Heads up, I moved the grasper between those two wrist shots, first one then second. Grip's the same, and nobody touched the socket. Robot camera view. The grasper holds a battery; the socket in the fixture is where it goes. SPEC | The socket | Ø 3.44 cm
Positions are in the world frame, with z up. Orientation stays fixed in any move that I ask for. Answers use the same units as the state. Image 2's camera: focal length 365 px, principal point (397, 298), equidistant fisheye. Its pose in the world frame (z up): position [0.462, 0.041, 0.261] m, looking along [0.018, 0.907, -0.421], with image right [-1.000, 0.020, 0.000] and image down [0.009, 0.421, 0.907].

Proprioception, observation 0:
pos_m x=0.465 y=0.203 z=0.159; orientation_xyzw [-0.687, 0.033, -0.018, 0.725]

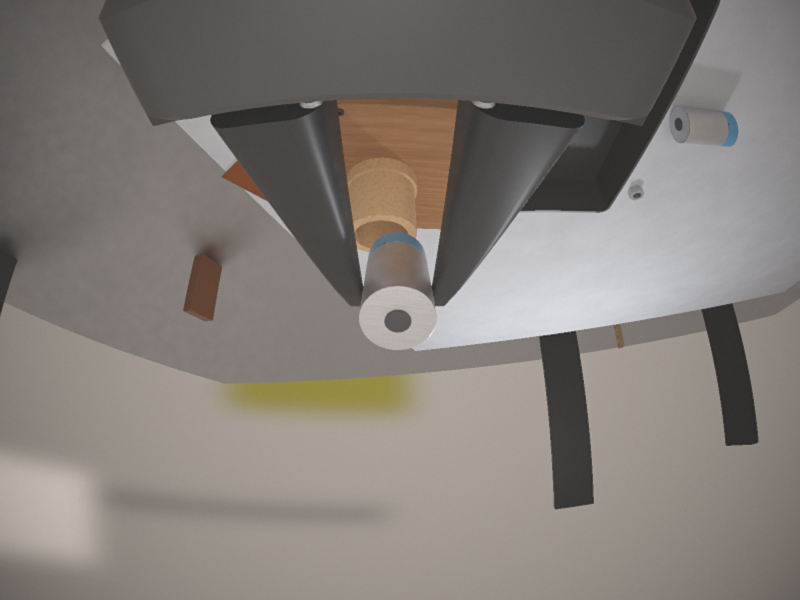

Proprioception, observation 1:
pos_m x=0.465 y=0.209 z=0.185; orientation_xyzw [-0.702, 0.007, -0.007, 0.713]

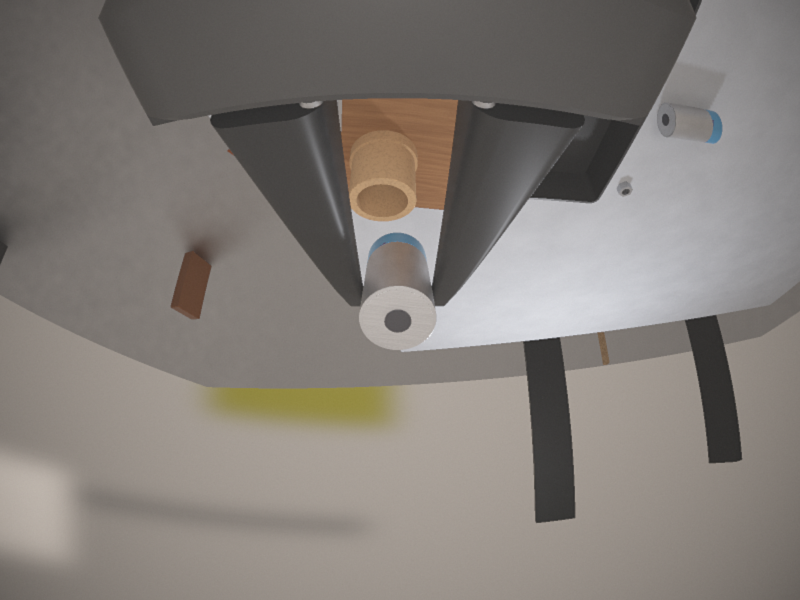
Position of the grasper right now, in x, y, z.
x=0.465 y=0.209 z=0.185
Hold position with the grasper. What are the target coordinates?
x=0.465 y=0.209 z=0.185
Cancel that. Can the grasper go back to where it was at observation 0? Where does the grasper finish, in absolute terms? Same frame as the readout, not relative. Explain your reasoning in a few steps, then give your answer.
Now at x=0.465 y=0.209 z=0.185
Move by x=0.000 y=-0.006 z=-0.026
x: 0.465 + 0.000 = 0.465
y: 0.209 - 0.006 = 0.203
z: 0.185 - 0.026 = 0.159
Answer: x=0.465 y=0.203 z=0.159
